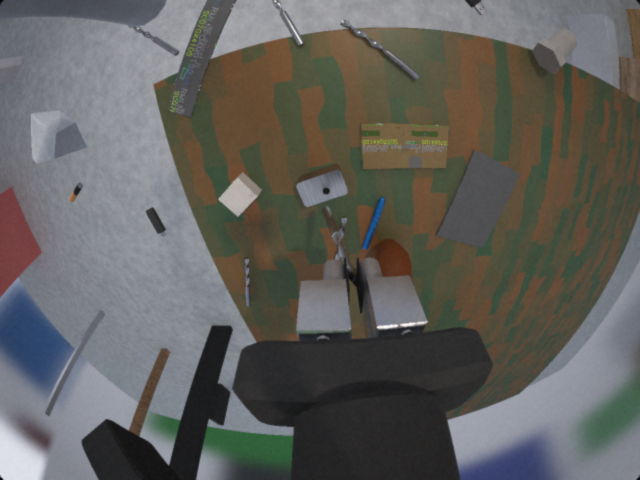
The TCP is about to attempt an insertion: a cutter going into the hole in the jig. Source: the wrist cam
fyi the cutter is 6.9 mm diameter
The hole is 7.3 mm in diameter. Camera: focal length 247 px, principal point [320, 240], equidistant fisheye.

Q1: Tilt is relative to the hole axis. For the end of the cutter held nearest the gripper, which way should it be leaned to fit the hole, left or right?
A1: left

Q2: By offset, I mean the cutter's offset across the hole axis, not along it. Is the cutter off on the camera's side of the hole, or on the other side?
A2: the other side

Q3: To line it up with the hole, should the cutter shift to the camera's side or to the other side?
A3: the camera's side

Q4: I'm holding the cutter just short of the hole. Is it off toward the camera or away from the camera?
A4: It's off away from the camera.

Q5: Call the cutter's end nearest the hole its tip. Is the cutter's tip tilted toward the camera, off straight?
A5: Yes.
